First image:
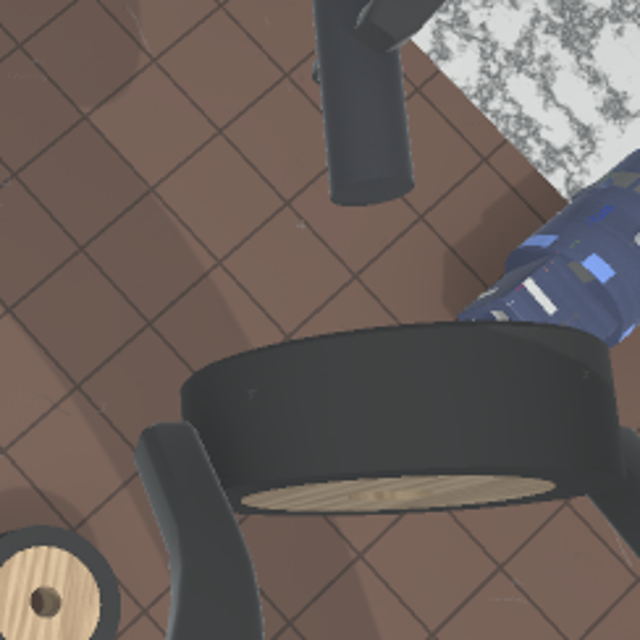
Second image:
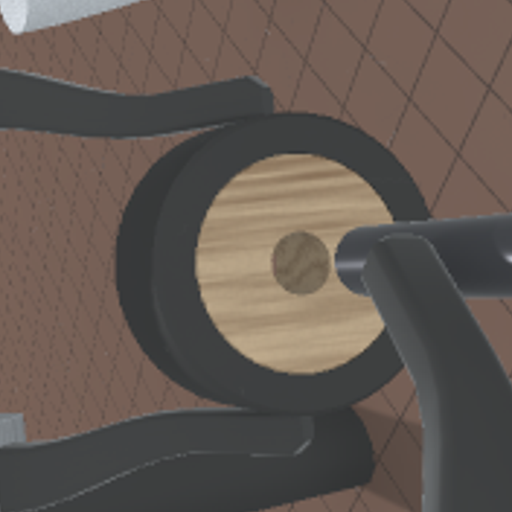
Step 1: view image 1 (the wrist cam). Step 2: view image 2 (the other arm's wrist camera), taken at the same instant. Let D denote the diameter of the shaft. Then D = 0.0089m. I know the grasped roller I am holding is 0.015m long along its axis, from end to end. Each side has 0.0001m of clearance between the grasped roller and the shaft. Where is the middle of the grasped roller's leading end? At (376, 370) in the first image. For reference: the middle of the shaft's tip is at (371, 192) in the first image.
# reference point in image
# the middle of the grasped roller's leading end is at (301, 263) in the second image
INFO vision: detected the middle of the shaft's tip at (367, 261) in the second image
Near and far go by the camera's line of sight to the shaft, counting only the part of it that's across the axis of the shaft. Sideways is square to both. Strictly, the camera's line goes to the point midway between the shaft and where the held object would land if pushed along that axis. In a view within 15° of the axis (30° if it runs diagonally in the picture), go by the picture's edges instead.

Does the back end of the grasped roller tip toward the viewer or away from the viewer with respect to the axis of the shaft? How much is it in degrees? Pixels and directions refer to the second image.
0°

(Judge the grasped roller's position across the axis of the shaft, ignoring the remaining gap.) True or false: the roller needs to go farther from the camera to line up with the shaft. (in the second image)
False

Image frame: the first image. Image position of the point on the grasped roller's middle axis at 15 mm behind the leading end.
(388, 494)

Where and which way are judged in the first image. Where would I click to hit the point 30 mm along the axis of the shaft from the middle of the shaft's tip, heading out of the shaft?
(396, 435)

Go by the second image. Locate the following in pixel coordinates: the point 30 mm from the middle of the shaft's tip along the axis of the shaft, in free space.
(250, 265)

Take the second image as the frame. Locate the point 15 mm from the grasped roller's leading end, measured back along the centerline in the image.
(250, 265)

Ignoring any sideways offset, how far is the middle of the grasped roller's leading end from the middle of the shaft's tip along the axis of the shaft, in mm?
21.4 mm

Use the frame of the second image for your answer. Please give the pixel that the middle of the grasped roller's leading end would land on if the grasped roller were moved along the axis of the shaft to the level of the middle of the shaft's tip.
(391, 259)

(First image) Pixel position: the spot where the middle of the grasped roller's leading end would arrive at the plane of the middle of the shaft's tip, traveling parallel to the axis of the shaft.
(359, 202)

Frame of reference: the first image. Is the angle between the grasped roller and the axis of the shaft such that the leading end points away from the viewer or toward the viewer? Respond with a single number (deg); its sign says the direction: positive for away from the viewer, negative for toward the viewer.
0
